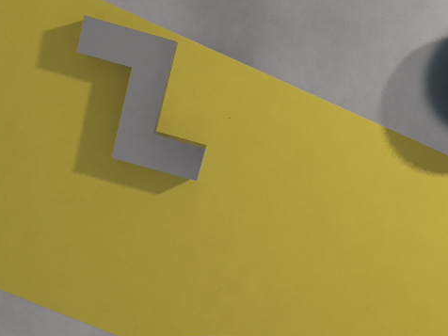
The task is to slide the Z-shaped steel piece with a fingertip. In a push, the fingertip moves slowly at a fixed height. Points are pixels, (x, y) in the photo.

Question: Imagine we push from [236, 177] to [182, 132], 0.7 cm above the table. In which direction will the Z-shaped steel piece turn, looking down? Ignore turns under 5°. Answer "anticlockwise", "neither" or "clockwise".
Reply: neither
